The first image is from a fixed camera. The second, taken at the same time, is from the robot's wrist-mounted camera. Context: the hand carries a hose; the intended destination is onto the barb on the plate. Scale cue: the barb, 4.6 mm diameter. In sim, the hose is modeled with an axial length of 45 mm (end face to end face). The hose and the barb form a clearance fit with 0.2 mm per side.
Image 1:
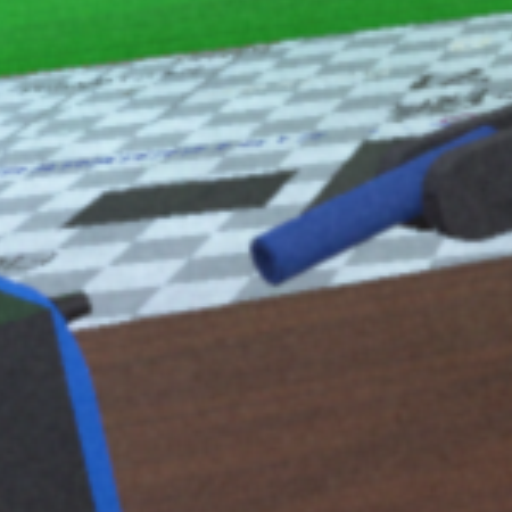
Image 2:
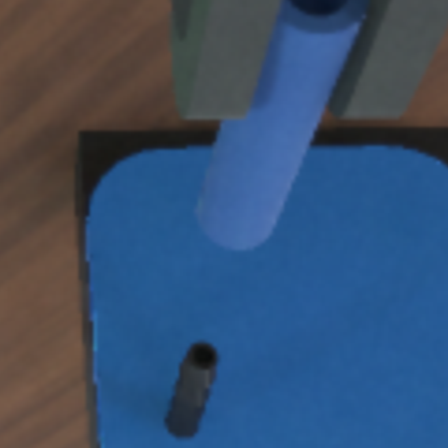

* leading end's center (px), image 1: (264, 262)
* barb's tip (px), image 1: (85, 302)
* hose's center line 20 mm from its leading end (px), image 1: (370, 210)
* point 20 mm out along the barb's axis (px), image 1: (207, 262)
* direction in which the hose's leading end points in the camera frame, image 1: [-0.77, 0.42, -0.49]
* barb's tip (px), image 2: (202, 355)
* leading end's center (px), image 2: (235, 214)
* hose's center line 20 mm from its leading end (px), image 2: (265, 130)
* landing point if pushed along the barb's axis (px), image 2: (200, 335)
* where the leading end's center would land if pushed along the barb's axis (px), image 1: (89, 320)
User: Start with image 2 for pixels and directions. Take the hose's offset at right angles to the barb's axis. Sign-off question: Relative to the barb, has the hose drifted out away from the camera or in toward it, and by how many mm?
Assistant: Out away from the camera, 2.5 mm
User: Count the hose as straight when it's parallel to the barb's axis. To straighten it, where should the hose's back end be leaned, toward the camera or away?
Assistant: It should be leaned away from the camera.
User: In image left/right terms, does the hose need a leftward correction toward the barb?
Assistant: No
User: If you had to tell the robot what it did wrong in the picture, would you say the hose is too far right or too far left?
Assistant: I'd say it's too far left.
